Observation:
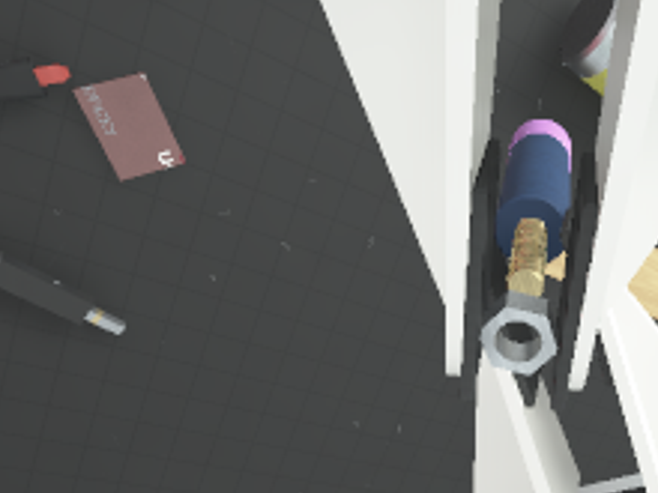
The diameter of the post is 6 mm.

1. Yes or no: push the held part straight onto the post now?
No. Shift the held part 2 mm further from the camera. Then push it straight on.
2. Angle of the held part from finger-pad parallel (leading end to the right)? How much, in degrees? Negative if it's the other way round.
0.0
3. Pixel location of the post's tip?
[524, 286]
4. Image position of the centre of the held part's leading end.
[520, 323]
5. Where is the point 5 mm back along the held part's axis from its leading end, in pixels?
[518, 341]
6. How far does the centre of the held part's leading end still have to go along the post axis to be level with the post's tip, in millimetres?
16 mm
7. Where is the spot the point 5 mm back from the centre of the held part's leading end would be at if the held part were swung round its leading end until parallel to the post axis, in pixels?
[518, 341]
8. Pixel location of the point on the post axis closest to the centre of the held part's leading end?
[518, 337]
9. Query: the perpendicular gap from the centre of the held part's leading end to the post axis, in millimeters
2
